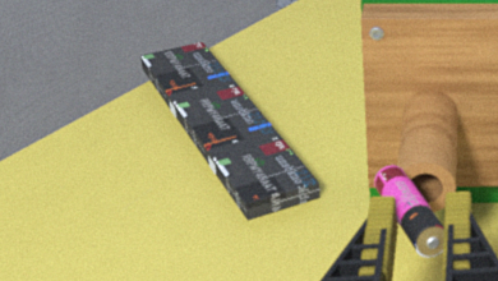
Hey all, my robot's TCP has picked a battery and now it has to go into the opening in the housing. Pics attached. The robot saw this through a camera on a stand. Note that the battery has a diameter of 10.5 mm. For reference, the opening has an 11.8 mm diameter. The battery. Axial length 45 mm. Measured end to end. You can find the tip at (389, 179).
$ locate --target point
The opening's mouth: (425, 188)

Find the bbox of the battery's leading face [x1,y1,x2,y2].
[374, 165, 404, 193]
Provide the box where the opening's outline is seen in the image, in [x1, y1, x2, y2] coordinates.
[407, 173, 443, 202]
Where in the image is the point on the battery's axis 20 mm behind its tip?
(408, 206)
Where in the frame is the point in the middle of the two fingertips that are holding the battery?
(421, 210)
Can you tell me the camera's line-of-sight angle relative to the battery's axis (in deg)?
30
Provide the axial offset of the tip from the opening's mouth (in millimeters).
3
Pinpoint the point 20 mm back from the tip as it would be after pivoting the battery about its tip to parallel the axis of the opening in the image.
(385, 215)
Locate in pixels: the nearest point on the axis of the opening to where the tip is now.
(424, 193)
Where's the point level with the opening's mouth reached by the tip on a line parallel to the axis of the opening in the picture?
(390, 174)
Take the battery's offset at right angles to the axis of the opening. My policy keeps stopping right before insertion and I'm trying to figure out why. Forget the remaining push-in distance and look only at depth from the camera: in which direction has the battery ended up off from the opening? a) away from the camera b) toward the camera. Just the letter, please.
b
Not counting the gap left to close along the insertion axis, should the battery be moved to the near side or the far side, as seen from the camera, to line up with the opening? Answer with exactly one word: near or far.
far
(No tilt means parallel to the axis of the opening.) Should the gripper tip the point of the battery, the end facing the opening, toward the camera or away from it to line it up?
Toward the camera
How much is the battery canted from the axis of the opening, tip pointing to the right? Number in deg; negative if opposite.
-19
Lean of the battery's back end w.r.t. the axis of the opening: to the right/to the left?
right
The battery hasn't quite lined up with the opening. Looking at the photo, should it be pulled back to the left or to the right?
It should be pulled back to the right.
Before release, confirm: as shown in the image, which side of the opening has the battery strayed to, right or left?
Left
